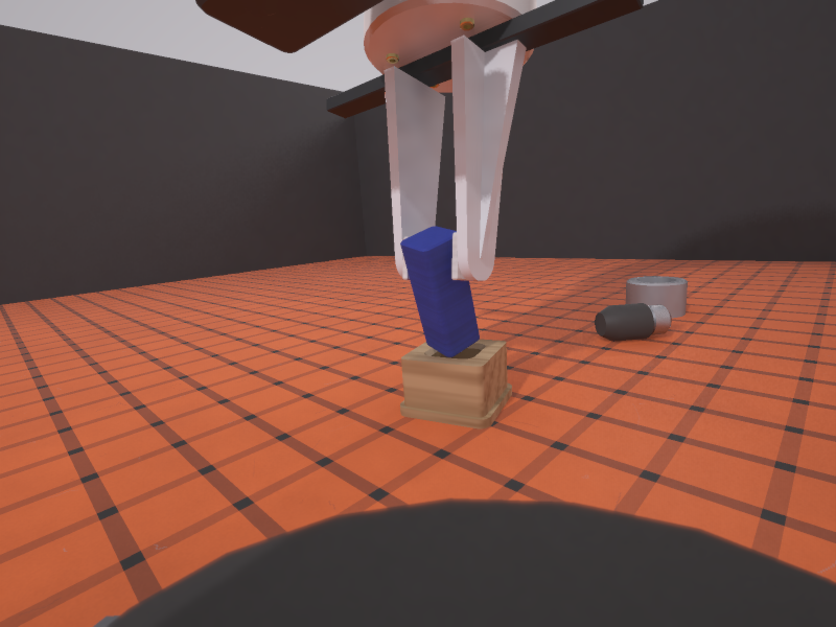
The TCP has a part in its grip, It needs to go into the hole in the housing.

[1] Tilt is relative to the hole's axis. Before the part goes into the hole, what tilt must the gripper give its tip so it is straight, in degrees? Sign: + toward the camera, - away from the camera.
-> +19°

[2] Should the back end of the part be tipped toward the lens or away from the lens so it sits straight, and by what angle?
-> Away from the lens, 19°

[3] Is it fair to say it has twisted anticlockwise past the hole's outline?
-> No

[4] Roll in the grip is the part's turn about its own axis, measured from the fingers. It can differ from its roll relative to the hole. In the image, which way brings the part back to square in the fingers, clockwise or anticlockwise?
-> anticlockwise

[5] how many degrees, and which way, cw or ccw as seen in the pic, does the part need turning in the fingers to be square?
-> 19° ccw

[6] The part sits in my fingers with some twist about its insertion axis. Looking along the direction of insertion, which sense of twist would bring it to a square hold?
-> Counterclockwise

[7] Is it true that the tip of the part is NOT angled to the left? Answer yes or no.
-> yes

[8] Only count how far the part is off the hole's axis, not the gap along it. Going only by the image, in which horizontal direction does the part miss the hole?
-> Leftward

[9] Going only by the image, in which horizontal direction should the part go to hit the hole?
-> Rightward

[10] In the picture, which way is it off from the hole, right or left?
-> left
